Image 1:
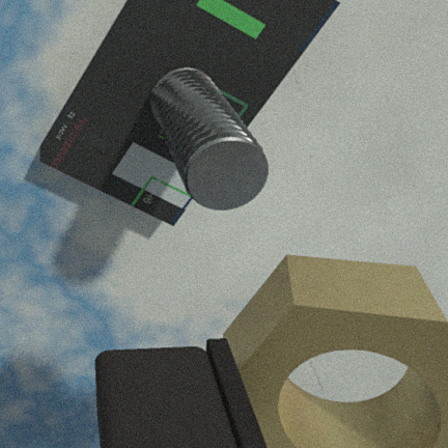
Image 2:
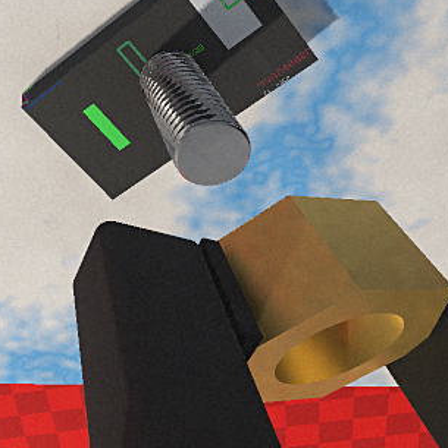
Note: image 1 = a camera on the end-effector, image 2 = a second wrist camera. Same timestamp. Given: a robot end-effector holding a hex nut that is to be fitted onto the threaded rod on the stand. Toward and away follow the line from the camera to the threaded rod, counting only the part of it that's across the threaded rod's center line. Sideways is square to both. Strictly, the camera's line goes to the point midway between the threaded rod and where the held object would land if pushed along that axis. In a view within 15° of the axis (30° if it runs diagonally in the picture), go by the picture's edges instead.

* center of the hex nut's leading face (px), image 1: (339, 347)
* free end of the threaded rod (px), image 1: (227, 175)
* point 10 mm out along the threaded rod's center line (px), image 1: (242, 203)
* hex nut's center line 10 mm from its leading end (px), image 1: (351, 394)
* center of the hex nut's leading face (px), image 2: (277, 258)
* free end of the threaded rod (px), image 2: (213, 155)
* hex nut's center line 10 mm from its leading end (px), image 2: (320, 323)
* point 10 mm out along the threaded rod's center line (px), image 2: (228, 183)
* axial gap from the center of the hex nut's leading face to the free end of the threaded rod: 38.7 mm
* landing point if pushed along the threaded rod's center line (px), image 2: (201, 126)
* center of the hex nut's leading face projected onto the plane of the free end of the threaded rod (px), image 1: (252, 200)
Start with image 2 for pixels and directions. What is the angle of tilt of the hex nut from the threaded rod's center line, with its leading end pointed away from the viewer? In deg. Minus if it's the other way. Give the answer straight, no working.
-19
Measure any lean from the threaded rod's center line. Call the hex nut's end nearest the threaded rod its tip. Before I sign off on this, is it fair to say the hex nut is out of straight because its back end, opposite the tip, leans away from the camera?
Yes
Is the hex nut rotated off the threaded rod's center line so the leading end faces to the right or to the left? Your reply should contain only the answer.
left
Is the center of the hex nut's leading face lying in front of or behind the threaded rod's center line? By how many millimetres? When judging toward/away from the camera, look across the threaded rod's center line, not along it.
in front, 7.5 mm
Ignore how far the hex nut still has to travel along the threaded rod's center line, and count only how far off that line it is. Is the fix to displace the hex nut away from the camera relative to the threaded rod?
Yes
